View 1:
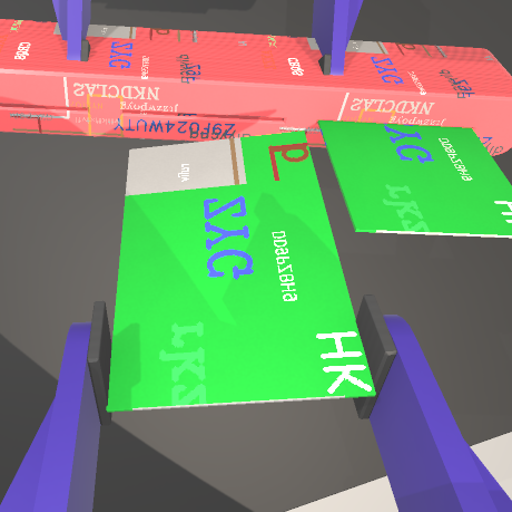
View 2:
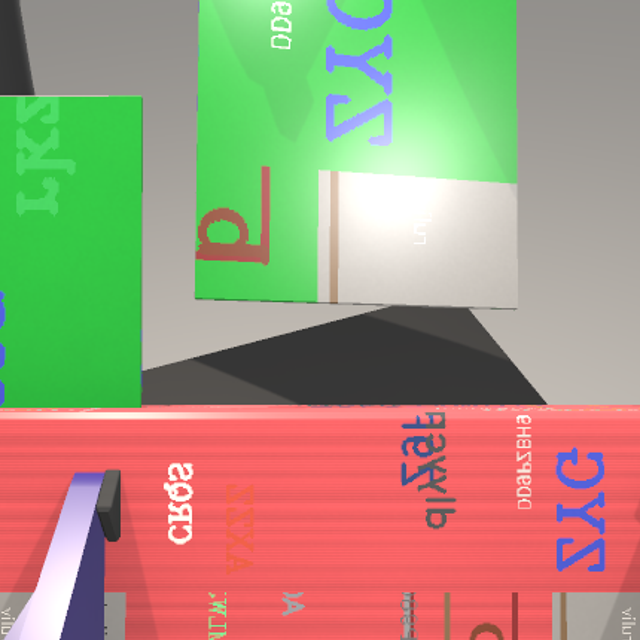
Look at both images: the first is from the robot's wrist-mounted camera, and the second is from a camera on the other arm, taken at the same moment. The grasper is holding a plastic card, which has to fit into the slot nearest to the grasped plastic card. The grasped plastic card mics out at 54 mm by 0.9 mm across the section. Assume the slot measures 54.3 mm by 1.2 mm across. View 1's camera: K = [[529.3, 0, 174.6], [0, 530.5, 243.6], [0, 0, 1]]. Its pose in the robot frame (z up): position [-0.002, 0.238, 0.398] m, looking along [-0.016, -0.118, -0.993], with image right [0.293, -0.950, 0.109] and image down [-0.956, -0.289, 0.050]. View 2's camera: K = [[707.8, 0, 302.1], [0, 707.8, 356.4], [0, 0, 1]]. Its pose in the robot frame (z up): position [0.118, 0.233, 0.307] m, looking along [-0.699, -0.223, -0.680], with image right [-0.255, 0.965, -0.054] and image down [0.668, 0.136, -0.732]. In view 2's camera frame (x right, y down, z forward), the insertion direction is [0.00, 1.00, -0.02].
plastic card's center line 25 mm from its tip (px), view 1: (220, 196)
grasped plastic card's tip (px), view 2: (363, 304)
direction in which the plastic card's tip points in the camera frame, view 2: [-0.01, 1.00, -0.04]

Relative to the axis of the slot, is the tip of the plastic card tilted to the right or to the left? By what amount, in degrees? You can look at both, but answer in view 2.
0 degrees

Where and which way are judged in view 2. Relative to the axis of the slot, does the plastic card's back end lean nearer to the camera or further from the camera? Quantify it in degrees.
2 degrees further
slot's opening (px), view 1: (204, 116)
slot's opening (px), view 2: (377, 407)

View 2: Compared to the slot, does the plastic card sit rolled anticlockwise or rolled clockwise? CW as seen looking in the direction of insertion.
anticlockwise
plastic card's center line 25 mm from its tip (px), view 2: (363, 152)
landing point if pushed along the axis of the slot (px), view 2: (363, 408)
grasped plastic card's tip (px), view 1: (215, 140)

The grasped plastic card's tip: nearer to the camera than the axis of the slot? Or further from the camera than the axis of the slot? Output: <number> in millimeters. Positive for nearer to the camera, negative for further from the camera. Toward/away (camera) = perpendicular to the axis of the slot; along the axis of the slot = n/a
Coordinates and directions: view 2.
2.6

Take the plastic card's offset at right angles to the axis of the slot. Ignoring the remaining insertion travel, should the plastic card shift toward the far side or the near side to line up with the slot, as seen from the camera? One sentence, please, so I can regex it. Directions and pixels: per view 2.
It should shift toward the far side.
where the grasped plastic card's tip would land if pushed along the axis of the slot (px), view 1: (212, 110)
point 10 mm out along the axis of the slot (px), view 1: (205, 134)

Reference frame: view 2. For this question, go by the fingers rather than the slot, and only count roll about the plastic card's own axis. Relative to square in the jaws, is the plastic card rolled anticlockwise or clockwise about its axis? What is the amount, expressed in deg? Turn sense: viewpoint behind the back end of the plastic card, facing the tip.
7 degrees anticlockwise

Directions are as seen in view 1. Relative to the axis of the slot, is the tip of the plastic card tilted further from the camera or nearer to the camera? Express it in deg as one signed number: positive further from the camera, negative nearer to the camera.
-1

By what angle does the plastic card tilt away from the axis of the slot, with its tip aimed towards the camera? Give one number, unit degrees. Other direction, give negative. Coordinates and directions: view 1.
1

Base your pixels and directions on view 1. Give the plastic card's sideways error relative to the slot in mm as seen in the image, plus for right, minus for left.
+2.9 mm

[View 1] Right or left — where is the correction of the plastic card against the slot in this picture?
Left

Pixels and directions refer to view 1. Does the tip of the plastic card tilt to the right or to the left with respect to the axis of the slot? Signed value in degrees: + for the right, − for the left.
1
